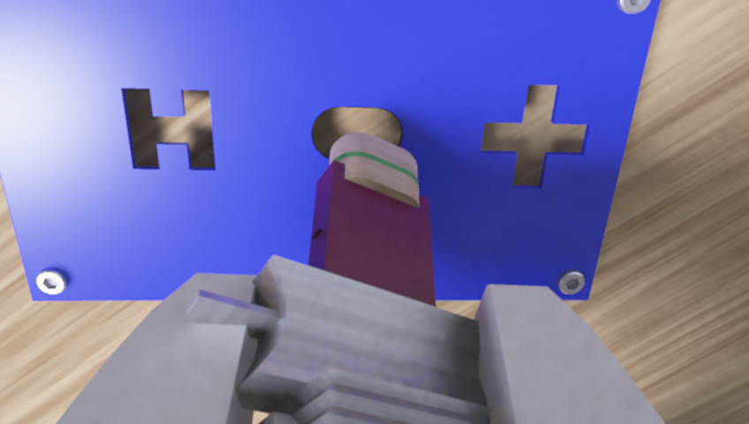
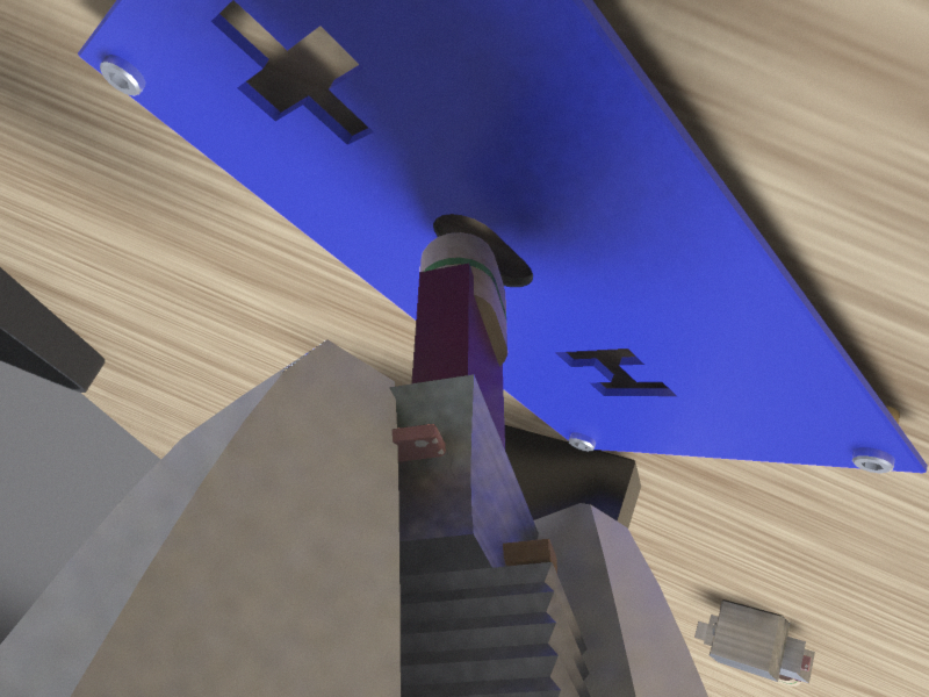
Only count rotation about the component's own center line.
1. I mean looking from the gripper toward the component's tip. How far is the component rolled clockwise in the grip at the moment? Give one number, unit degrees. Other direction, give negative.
27.4
